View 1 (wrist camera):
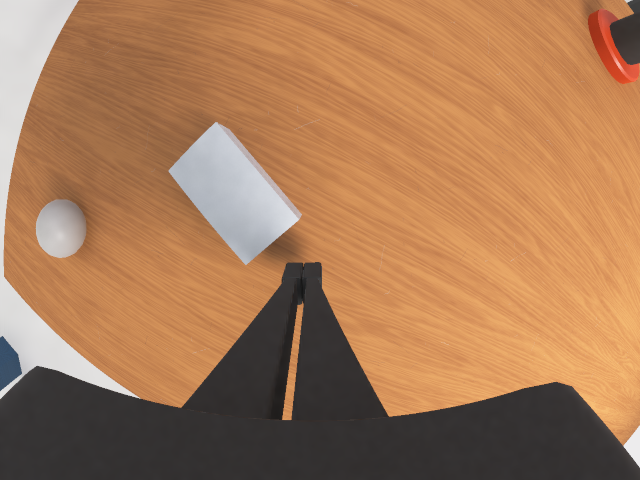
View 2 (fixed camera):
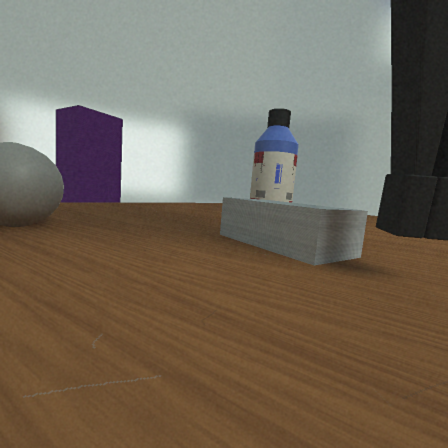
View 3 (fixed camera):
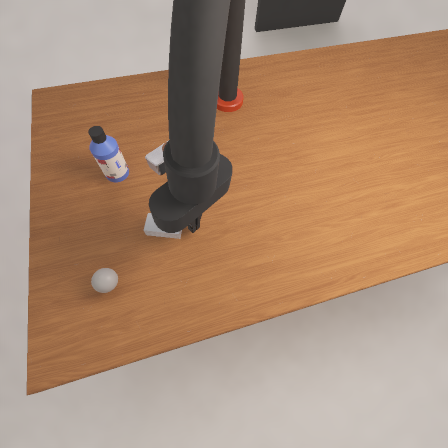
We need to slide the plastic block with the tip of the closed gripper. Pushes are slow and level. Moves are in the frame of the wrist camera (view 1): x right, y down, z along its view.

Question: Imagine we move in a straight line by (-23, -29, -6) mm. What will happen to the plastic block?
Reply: It slides along with almost no turn.

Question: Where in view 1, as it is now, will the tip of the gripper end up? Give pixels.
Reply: (263, 226)
